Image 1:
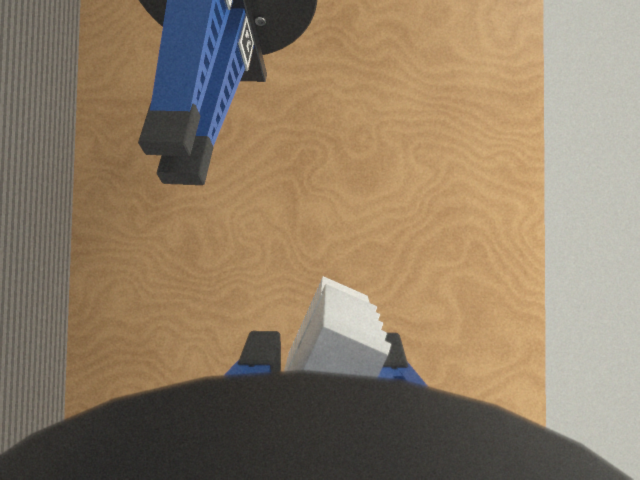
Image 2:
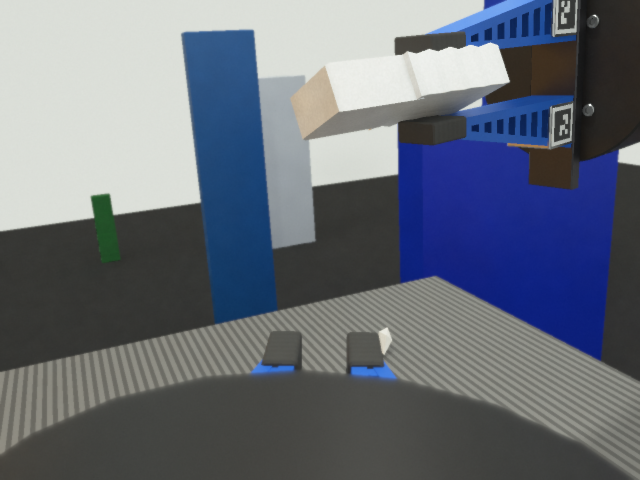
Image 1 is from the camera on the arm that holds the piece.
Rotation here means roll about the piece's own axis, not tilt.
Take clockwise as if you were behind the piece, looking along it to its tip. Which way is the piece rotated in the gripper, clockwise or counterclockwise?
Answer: clockwise
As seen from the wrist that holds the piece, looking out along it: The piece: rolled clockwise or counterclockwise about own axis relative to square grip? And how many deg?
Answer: 23° clockwise
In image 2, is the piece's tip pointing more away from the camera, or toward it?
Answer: toward
